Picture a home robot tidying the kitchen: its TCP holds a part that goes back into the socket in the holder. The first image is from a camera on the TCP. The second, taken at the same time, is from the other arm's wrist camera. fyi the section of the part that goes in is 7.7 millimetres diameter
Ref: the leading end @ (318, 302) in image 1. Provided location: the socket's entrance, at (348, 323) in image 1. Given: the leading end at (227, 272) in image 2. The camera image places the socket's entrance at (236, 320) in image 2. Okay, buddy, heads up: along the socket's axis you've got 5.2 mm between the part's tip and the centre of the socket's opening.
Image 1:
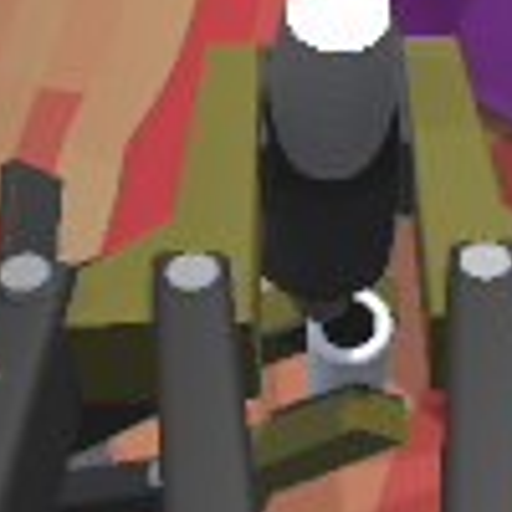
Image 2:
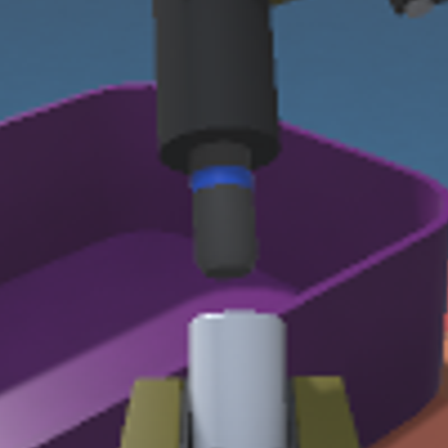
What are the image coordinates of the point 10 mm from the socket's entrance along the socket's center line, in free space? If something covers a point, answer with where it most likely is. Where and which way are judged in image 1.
(349, 294)
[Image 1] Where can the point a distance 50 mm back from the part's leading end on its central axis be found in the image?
(332, 93)
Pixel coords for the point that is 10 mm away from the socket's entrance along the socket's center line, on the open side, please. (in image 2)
(235, 243)
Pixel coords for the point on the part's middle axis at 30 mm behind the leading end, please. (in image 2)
(214, 53)
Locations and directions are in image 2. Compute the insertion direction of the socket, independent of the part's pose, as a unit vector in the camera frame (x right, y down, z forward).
[0.03, 0.97, -0.23]
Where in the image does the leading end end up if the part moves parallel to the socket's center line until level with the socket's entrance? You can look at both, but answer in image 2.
(228, 314)
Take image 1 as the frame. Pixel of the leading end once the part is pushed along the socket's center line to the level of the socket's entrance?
(318, 317)
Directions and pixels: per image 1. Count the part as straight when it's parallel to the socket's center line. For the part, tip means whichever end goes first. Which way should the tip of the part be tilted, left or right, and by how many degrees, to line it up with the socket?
Right, 2 degrees
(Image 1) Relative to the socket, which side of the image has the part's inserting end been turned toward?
Left
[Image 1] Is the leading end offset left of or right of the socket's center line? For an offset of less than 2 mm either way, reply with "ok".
Left
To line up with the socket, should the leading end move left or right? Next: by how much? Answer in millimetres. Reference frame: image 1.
Right, 4.2 mm
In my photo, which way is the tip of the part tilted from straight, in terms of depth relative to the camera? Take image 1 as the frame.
Toward the camera
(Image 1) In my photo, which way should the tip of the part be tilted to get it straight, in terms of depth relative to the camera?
Away from the camera
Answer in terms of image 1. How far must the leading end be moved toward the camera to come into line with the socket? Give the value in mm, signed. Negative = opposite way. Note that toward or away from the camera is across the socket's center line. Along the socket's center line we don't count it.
+0.8
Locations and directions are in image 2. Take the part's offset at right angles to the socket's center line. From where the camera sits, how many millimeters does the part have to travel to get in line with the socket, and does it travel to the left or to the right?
1.1 mm, to the right
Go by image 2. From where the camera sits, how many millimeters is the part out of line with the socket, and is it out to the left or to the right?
1.1 mm, to the left
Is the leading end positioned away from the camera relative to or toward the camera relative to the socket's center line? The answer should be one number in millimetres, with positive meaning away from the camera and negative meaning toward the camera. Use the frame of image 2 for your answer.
-4.1
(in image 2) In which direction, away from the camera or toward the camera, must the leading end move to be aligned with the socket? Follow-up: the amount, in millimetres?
Away, 4.1 mm
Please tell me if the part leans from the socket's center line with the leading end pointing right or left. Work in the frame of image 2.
Right
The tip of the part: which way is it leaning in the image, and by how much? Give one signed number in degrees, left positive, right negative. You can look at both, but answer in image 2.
-3°
